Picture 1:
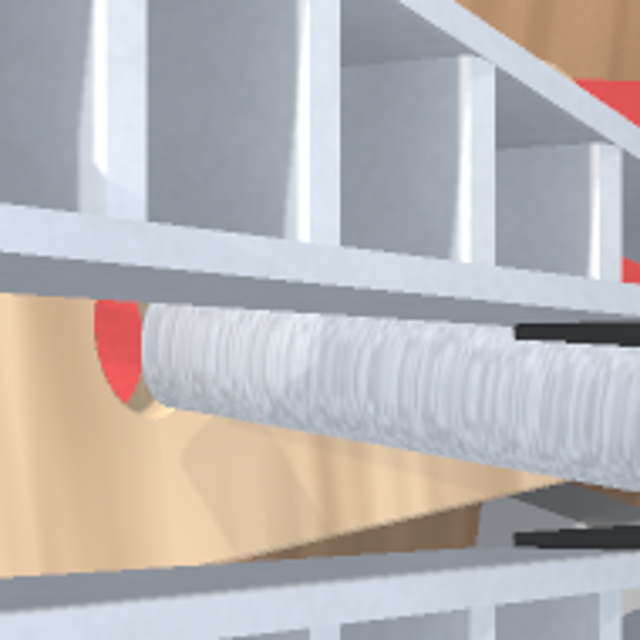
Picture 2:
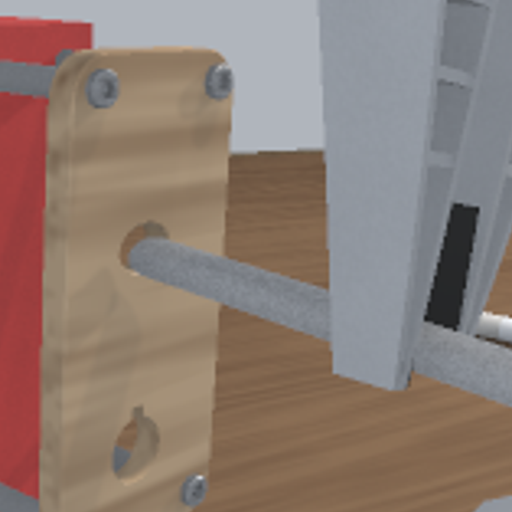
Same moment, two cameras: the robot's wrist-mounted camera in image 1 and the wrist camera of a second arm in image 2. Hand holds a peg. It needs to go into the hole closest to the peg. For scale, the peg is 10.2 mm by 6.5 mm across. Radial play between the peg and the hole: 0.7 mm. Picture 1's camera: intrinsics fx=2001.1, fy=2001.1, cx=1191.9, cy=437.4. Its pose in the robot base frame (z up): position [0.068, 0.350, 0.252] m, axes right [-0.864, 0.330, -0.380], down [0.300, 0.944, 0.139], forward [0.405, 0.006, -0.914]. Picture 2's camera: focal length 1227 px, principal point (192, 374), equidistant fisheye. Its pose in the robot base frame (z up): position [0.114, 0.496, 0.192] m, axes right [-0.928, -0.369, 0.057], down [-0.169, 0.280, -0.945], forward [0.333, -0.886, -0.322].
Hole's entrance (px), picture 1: (147, 334)
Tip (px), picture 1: (179, 337)
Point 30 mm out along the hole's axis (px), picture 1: (472, 325)
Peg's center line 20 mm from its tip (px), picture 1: (395, 373)
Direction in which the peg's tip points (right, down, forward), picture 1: [-0.92, -0.14, 0.36]
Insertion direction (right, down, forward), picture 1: [-0.92, 0.00, 0.38]
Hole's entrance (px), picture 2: (145, 248)
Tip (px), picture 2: (152, 257)
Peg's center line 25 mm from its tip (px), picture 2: (264, 294)
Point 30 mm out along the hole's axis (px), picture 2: (298, 286)
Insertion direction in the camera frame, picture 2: [-0.77, -0.25, 0.59]
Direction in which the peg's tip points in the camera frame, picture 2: [-0.67, -0.28, 0.68]
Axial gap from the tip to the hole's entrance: 0.002 m
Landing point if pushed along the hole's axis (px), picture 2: (143, 254)
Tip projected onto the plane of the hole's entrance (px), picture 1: (158, 338)
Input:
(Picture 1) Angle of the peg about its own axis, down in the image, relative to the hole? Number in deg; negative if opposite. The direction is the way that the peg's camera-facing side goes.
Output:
-8
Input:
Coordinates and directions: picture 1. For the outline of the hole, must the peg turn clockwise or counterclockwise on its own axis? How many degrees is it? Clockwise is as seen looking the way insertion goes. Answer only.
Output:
8° counterclockwise
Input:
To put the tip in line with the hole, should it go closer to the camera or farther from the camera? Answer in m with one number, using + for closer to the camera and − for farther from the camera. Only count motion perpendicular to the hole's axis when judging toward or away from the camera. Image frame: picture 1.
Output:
0.001
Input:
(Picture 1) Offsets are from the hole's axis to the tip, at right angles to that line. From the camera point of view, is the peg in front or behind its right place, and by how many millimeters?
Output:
Behind, 1 mm
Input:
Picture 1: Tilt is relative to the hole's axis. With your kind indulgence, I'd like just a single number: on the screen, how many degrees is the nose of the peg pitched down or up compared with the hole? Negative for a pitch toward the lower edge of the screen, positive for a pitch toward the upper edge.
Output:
+8°
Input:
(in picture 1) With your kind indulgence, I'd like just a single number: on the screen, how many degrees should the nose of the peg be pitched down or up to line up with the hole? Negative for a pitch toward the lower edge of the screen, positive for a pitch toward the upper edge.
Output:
-8°
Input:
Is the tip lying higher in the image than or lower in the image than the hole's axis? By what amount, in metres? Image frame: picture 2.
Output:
0.001 m lower
